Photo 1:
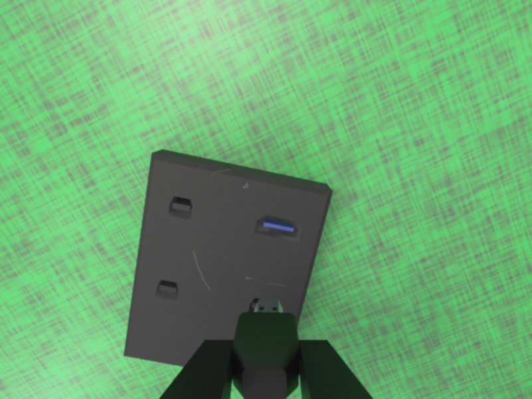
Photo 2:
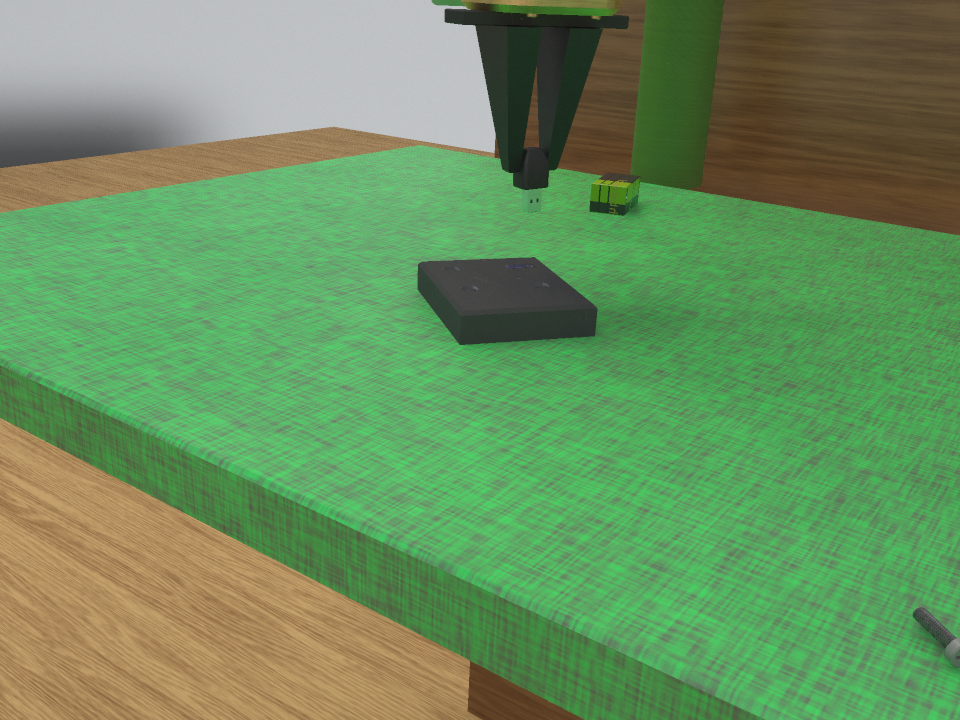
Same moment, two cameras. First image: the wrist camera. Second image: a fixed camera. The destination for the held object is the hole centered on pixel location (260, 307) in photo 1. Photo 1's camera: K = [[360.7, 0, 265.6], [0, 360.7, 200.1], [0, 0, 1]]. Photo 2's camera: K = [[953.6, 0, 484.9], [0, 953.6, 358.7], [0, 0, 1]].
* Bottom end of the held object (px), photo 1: (268, 310)
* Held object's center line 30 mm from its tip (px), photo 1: (264, 382)
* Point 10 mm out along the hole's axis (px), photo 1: (259, 322)
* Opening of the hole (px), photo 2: (540, 284)
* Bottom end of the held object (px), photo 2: (530, 210)
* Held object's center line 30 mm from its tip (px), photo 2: (531, 150)
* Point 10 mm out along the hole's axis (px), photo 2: (541, 265)
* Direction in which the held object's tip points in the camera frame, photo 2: [0.00, 0.93, 0.36]
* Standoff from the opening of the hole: 33 mm
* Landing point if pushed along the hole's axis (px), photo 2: (526, 274)
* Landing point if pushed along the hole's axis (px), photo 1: (268, 264)
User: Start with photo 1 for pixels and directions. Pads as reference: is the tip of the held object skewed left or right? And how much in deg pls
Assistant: Right, 2.0°
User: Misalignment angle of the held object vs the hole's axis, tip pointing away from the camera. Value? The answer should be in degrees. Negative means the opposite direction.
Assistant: 1.8
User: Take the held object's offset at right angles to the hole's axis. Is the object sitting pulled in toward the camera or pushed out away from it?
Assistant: Pulled in toward the camera, 18 mm.
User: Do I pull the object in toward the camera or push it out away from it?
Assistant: Push it out away from the camera, 18 mm.
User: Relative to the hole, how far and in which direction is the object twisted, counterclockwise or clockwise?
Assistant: It's twisted 12.0° counterclockwise.
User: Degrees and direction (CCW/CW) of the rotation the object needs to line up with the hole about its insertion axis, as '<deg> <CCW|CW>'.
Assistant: 12.0 CW
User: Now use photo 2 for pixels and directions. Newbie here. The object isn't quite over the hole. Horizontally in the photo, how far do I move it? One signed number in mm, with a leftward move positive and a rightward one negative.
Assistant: -7 mm
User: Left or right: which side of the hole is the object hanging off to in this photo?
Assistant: left
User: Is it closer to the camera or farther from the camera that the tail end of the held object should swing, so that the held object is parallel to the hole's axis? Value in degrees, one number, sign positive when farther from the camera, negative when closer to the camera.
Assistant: -0.5
